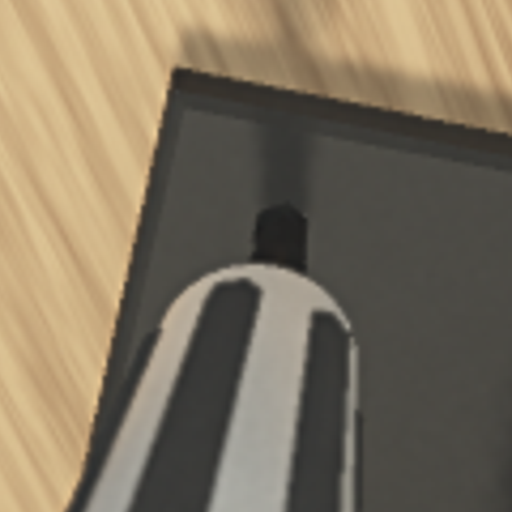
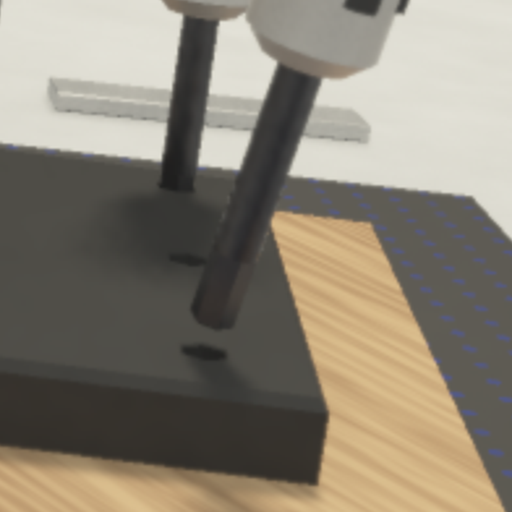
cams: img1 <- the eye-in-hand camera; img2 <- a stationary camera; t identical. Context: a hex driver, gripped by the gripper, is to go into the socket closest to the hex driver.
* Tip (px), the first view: (283, 240)
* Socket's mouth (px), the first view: (280, 231)
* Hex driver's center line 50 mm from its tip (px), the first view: (246, 404)
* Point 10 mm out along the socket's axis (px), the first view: (288, 266)
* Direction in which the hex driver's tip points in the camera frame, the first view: [0.00, -0.18, 0.98]
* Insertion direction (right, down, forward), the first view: [-0.14, -0.31, 0.94]
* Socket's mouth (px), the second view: (203, 351)
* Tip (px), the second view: (210, 321)
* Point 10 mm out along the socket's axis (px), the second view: (215, 277)
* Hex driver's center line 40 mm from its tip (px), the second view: (311, 38)
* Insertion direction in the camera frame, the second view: [-0.14, 0.97, 0.18]
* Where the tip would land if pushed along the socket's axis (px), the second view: (205, 353)
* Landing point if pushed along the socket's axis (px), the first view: (280, 226)

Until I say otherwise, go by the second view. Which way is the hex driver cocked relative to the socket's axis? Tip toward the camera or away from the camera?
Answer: Away

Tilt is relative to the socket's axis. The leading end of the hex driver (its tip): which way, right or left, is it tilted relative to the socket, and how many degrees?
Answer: Left, 10°

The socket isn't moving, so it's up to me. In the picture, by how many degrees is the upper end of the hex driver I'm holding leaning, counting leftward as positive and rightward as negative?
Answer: -10°

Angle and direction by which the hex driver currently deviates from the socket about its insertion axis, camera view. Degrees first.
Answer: 14° counterclockwise

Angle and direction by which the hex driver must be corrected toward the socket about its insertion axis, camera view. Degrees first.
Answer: 14° clockwise

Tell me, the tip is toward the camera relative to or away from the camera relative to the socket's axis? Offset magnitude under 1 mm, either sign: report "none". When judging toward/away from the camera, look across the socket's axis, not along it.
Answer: none

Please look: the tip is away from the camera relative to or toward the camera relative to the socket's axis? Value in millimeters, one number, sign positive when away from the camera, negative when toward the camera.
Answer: -0.6
